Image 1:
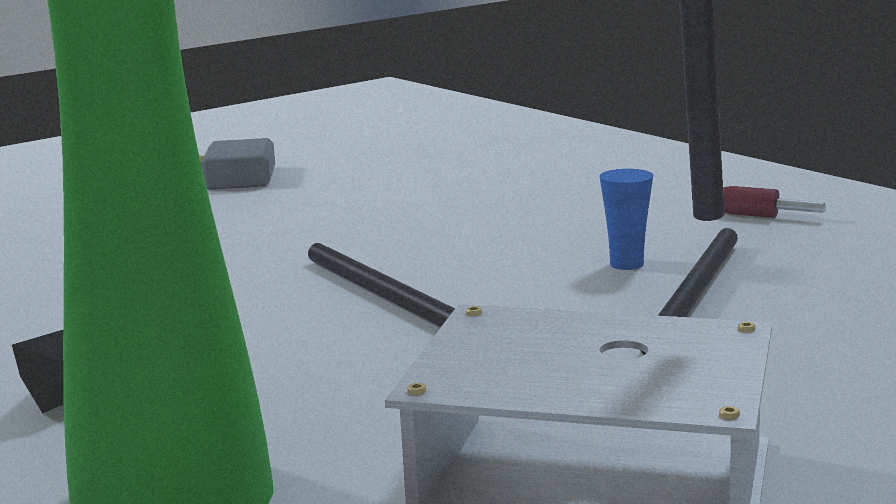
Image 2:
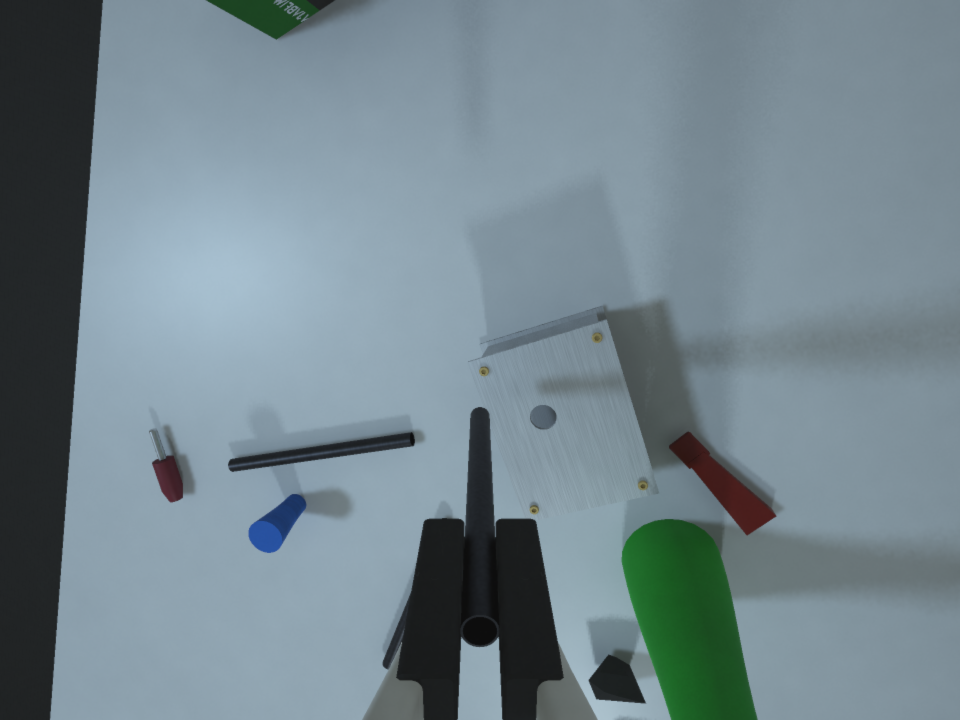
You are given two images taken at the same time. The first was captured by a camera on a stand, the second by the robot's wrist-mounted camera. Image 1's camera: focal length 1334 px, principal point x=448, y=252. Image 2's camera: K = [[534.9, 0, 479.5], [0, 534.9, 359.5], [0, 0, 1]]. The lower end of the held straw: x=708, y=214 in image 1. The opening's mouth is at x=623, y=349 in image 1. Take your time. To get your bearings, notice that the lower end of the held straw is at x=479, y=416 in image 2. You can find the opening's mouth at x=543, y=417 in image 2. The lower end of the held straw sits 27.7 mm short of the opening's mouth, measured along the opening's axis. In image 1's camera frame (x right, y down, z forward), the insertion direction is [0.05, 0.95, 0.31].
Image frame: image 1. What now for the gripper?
Tilt the held straw's tail end 4° right and 9° away from the camera, pivoting on its tip. Shift the held straw 19.0 mm left and 15.0 mm towards the camera. Then slide it straight in.
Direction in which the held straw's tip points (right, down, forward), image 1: [0.14, 0.89, 0.44]
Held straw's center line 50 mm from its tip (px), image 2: x=479, y=483
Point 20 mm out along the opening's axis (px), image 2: x=540, y=437
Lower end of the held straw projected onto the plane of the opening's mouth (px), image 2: x=490, y=391
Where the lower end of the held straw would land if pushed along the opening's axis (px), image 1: x=707, y=326
